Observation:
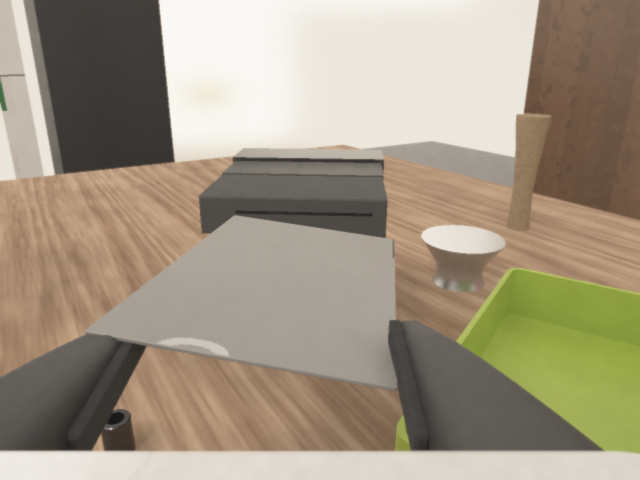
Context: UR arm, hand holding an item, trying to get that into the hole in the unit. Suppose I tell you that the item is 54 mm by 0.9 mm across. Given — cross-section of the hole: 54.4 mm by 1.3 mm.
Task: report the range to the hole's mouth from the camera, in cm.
19.5 cm
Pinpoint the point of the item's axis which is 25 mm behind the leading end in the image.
(299, 250)
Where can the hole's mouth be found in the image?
(303, 213)
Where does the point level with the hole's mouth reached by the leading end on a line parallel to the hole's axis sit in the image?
(319, 203)
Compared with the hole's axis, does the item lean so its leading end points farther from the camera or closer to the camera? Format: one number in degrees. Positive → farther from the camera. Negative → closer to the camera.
2.9
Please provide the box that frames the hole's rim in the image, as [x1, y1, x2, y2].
[237, 210, 370, 216]
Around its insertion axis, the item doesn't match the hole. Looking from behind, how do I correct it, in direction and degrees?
Counter-clockwise by 6.2°
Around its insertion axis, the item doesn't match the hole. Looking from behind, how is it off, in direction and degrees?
Clockwise by 6.2°
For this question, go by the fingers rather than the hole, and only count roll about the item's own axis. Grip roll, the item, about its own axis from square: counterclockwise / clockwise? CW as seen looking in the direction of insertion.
clockwise
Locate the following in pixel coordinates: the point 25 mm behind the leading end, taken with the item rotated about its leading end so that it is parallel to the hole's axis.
(306, 257)
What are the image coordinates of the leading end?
(313, 228)
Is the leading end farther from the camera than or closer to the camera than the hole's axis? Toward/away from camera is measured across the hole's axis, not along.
closer
